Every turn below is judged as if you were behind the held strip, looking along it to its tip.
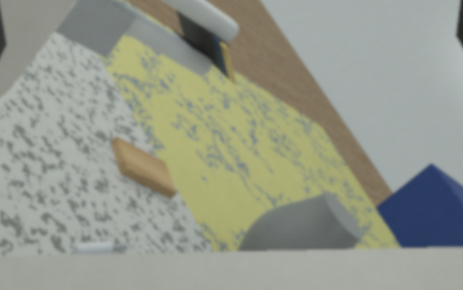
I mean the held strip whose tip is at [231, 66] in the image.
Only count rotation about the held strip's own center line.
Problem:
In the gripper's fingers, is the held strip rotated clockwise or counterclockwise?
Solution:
counterclockwise
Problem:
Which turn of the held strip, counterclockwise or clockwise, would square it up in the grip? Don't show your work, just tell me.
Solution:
clockwise
